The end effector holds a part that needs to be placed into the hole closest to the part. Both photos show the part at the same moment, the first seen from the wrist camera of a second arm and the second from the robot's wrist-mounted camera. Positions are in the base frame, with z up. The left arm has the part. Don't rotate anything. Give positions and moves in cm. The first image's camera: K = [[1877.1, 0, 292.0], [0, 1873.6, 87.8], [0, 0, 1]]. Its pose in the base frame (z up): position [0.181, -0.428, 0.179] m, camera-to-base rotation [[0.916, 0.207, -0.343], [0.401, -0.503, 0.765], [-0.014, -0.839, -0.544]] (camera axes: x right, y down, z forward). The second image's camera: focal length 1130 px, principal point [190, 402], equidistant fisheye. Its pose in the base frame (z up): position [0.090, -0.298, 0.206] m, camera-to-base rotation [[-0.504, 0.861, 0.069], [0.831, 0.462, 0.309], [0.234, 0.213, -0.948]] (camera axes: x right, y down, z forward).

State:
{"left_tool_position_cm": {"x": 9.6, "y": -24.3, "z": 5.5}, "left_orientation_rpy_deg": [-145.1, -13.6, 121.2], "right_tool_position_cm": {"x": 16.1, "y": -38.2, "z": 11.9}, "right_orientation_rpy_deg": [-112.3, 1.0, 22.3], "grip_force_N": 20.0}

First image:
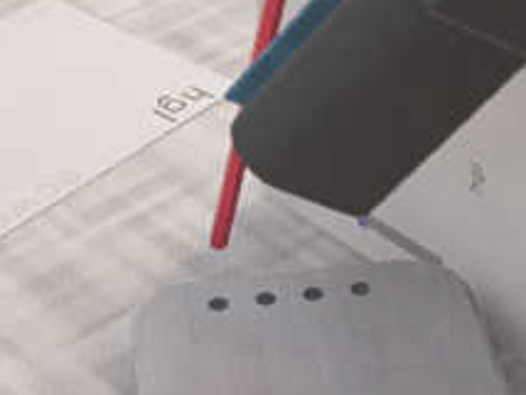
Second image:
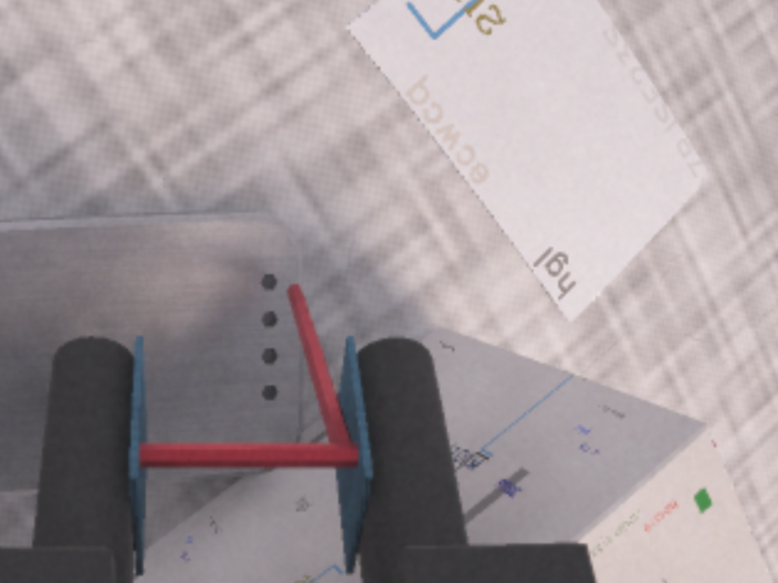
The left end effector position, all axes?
{"x": 9.6, "y": -24.3, "z": 5.5}
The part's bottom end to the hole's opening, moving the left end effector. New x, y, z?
{"x": 9.7, "y": -24.5, "z": 4.5}
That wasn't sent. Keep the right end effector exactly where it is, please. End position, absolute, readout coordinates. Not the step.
{"x": 16.1, "y": -38.2, "z": 11.9}
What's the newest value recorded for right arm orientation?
[-112.3, 1.0, 22.3]
